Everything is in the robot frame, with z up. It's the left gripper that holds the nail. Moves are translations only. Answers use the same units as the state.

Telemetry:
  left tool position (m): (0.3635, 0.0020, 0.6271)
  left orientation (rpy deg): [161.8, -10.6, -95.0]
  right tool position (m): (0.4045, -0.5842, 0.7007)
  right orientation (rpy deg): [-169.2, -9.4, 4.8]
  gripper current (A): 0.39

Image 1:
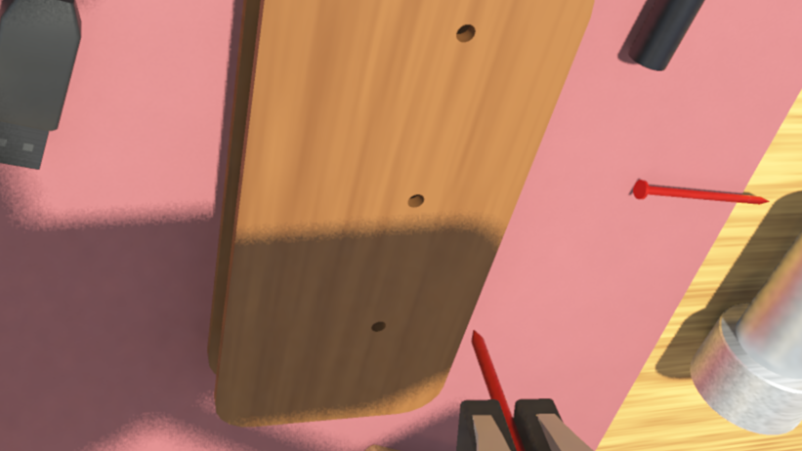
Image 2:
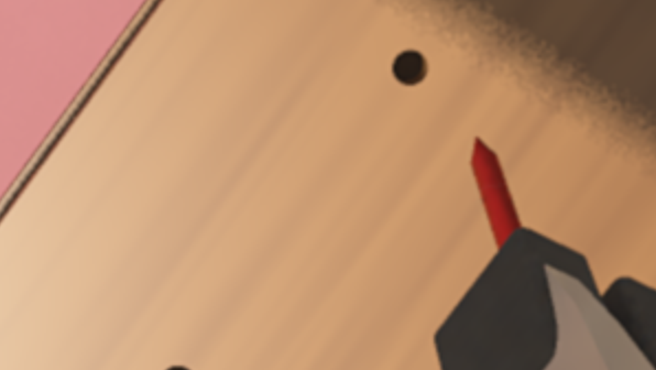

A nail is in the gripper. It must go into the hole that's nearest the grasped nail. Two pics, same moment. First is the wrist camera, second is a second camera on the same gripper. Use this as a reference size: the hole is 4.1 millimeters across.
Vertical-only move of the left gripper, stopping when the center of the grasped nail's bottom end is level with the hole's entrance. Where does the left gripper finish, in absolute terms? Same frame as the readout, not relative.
(0.3635, 0.0020, 0.5869)
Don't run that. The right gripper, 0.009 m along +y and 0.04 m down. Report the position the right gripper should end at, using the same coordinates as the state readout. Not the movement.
(0.4045, -0.5752, 0.6607)
